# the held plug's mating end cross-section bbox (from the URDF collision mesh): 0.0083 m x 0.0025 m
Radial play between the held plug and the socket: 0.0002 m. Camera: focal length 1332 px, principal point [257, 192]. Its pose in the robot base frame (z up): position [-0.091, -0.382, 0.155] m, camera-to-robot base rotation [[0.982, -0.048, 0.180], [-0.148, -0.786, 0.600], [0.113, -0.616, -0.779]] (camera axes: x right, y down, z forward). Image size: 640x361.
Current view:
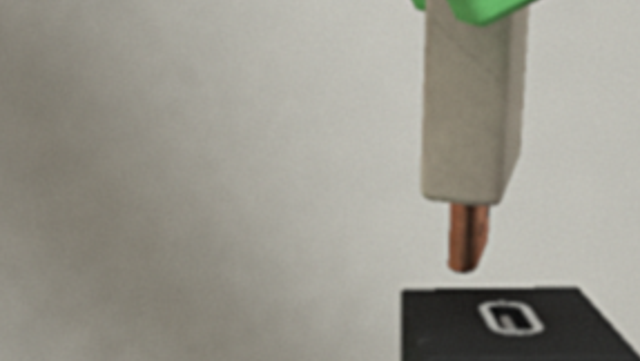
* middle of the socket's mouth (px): [510, 317]
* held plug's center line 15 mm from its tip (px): [476, 85]
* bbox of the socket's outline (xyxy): [487, 305, 533, 331]
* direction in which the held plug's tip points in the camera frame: [0.02, 0.93, 0.37]
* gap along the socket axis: 0.46 cm
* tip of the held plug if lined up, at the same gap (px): [511, 263]
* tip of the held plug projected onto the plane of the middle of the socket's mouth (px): [467, 307]
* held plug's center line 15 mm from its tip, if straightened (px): [469, 77]
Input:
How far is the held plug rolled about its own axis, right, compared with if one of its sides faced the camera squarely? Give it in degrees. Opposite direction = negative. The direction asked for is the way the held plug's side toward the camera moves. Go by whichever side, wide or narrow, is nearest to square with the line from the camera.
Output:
-8.5
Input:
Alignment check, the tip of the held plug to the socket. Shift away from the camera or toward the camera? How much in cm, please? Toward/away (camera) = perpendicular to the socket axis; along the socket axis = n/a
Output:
toward, 0.30 cm
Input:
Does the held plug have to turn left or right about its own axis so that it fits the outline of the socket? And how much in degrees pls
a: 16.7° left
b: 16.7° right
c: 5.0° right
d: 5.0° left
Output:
b
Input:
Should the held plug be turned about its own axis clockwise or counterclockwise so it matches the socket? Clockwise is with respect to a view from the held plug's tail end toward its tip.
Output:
counterclockwise
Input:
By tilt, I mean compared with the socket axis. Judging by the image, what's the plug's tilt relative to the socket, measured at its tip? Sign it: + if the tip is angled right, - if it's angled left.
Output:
-2.1°
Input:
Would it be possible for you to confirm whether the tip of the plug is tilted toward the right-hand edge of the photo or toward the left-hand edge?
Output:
It is tilted toward the left-hand edge.
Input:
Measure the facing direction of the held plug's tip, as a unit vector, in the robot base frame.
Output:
[0.04, -0.51, -0.86]
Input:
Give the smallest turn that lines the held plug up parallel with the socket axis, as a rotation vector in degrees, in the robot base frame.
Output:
[-12, 2, -2]
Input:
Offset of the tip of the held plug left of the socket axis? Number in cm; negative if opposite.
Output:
0.35
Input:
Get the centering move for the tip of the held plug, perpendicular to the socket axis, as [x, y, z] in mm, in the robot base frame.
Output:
[2.3, -3.0, 2.7]
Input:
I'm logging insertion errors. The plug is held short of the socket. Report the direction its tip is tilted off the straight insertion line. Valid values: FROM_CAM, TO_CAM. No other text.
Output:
FROM_CAM
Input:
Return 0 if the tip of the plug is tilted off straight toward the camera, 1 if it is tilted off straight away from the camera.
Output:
1
